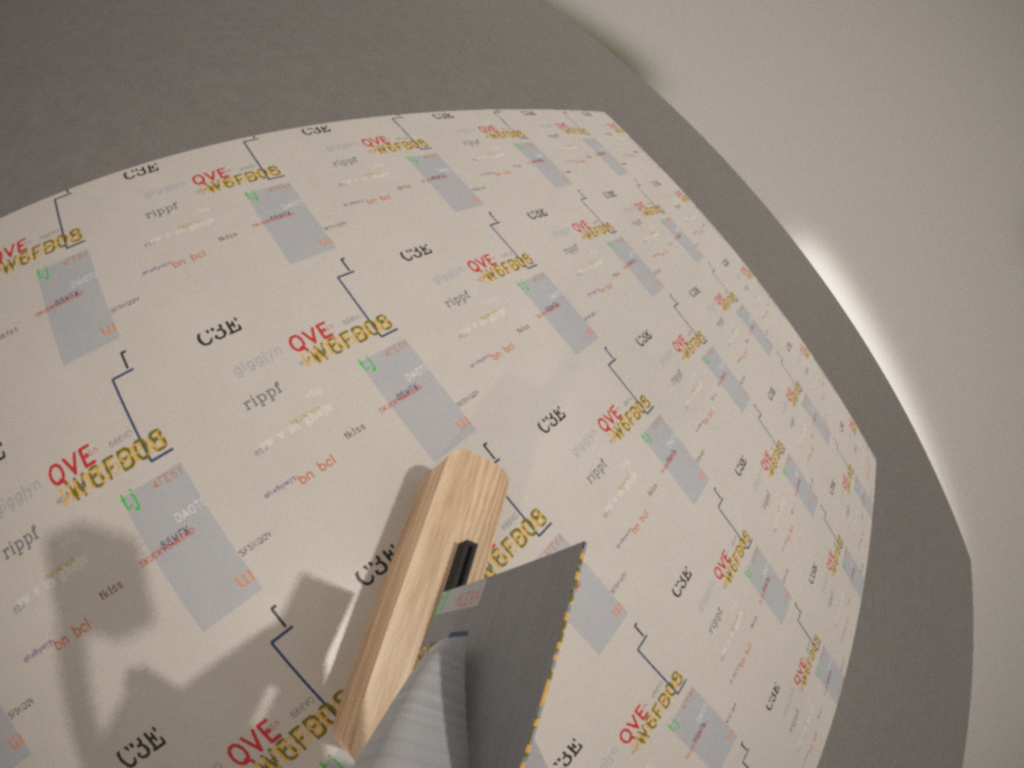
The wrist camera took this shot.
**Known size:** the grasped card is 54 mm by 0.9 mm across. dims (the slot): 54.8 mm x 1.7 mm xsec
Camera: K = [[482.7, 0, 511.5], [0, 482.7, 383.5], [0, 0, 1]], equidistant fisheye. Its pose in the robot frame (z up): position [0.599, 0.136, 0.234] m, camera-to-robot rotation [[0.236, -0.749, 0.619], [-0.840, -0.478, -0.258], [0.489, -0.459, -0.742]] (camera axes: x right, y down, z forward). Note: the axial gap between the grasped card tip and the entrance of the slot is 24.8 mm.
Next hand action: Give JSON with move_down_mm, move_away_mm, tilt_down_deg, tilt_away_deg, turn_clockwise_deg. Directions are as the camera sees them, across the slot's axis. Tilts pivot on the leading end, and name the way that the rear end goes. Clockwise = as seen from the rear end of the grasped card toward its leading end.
{"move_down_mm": -21.4, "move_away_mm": 25.5, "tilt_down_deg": 1, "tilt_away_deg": 2, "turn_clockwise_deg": -3}
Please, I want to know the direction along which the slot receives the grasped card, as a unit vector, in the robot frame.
[0.00, 0.00, -1.00]
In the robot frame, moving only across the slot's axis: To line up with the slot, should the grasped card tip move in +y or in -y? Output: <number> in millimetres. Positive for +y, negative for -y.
-15.7
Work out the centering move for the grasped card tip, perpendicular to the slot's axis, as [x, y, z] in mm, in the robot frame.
[29.3, -15.7, 0.0]
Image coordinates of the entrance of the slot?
[453, 605]
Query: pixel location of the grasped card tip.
[416, 662]
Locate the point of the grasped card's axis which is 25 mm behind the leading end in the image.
[440, 665]
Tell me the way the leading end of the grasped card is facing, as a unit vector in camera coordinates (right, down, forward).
[-0.45, 0.48, 0.75]
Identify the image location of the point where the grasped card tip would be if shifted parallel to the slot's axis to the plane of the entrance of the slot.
[395, 659]
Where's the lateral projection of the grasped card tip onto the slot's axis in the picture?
[480, 600]
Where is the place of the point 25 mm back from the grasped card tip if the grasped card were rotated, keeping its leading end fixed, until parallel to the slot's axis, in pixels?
[444, 666]
